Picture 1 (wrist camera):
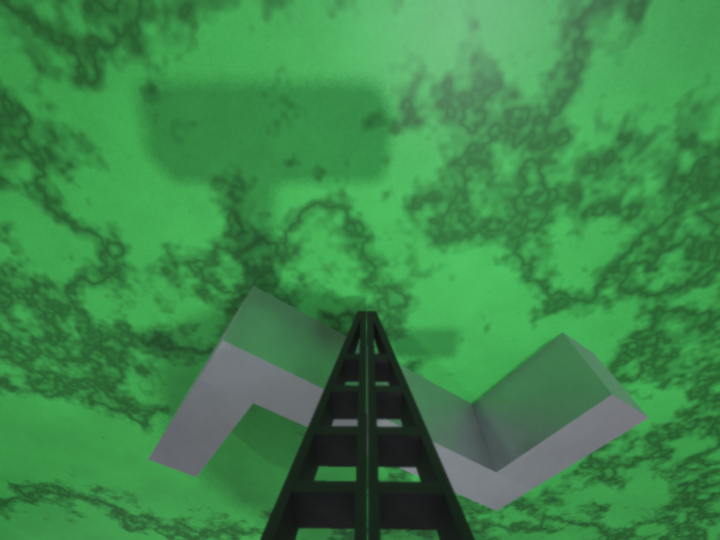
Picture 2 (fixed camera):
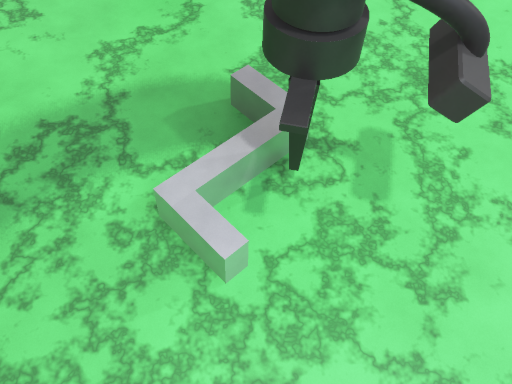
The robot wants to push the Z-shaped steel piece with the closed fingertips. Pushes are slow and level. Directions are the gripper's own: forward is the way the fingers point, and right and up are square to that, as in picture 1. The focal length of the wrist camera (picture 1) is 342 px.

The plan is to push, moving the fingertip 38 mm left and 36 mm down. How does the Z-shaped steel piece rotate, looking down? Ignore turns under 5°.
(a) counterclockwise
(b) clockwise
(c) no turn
a

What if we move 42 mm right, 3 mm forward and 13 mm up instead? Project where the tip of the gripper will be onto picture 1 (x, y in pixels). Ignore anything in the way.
(487, 282)
